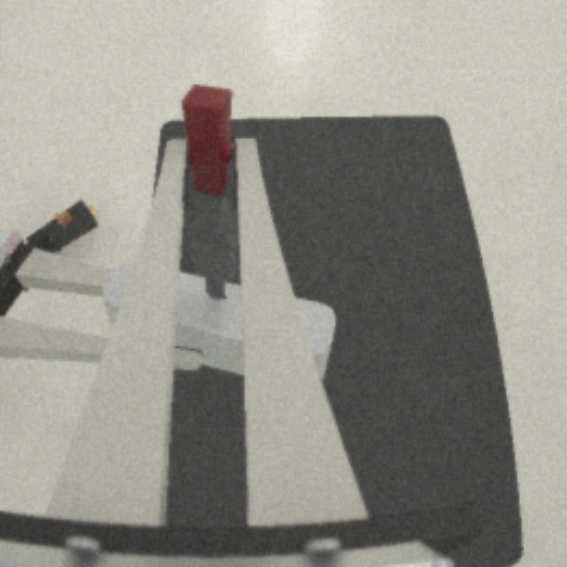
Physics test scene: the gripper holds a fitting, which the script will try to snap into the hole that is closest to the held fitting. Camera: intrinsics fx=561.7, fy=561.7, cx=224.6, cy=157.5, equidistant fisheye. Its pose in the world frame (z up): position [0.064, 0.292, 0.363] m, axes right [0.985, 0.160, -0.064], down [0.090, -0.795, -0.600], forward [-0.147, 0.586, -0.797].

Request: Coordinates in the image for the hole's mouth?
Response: [217, 295]

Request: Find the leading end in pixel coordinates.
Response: [215, 298]

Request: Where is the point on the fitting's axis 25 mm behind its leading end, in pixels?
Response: [213, 249]

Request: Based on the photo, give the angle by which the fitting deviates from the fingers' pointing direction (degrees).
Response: 90

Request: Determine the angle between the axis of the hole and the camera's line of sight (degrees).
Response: 39

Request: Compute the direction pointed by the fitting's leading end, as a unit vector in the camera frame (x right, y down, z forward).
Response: [0.02, 0.80, 0.60]

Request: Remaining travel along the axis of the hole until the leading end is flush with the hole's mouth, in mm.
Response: 0.1 mm

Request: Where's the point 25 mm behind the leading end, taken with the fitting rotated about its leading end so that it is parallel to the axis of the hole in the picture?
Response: [213, 249]

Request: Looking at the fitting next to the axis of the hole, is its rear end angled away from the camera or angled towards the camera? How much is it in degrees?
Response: 0 deg

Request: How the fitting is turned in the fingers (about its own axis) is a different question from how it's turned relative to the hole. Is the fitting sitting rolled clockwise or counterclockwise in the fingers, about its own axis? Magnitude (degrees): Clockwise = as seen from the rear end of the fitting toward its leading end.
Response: Can't tell exactly from this view: somewhere between 24 deg clockwise and 11 deg counterclockwise. I'd look again from closer, or from another side.

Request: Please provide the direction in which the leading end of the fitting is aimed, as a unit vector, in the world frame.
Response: [0.00, -0.28, -0.96]

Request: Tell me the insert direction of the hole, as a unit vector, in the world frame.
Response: [0.00, -0.28, -0.96]

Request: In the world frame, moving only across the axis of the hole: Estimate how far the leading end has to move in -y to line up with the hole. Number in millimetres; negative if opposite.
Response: -1.3

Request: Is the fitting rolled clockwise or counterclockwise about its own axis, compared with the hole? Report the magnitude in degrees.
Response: Hard to tell from this view: probably between 23 deg clockwise and 13 deg counterclockwise. I'd look again from closer, or from another side.

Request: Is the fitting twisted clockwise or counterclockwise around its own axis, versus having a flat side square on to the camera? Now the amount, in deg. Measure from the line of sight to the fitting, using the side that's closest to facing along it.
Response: Unclear from this view: probably between 39 deg clockwise and 4 deg clockwise. I'd look again from closer, or from another side.

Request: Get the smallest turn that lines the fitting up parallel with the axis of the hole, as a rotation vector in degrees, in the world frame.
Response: [0, 0, 0]

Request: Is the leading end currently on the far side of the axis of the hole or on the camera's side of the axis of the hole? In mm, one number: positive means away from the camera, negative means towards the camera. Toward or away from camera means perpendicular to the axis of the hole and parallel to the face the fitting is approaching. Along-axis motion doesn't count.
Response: -1.3
